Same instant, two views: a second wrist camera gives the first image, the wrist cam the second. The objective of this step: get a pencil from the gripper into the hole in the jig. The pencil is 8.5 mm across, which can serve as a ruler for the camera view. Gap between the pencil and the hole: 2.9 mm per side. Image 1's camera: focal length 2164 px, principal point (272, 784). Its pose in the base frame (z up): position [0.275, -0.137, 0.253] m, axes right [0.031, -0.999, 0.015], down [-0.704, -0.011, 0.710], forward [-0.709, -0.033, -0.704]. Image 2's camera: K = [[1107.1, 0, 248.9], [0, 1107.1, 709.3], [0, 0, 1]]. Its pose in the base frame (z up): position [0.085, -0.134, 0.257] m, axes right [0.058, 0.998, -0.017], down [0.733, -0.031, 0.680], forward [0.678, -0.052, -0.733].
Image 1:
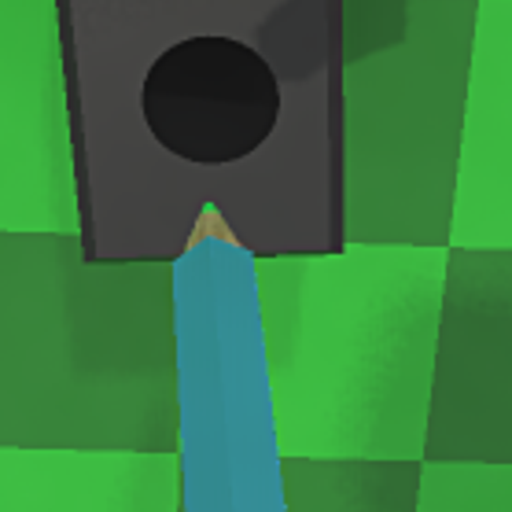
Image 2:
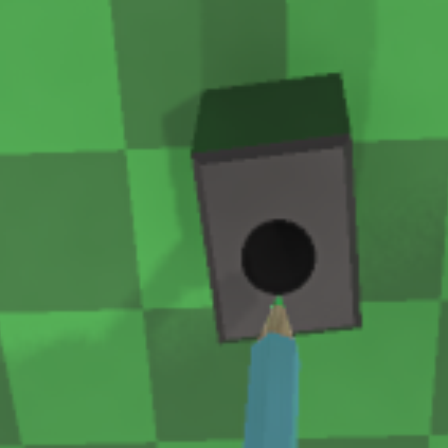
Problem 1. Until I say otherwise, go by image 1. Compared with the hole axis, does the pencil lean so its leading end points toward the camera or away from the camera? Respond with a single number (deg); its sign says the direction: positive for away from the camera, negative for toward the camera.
8
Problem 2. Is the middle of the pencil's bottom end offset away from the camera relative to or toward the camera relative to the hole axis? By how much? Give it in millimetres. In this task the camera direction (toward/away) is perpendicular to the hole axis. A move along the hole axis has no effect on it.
0 mm
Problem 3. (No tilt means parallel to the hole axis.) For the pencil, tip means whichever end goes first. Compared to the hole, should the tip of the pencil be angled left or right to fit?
Right.
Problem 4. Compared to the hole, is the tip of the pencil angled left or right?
Left.
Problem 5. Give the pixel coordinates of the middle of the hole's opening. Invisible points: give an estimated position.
(210, 101)
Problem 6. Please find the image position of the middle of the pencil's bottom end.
(208, 206)
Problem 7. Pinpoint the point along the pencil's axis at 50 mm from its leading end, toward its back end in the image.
(231, 453)
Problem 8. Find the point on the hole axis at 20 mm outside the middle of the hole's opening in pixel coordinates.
(209, 201)
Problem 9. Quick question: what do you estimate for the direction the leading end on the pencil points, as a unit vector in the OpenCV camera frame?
[-0.06, -0.60, 0.80]
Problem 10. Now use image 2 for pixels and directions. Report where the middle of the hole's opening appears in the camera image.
(278, 258)
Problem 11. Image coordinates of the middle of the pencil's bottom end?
(279, 298)
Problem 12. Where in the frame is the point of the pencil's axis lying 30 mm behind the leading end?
(273, 400)
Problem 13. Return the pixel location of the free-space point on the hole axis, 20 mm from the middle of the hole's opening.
(278, 301)
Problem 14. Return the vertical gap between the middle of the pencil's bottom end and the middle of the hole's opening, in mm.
20 mm
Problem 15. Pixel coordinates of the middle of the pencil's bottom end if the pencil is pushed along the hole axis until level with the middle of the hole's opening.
(278, 255)
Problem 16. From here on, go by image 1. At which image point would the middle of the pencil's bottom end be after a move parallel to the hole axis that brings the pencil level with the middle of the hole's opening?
(209, 105)
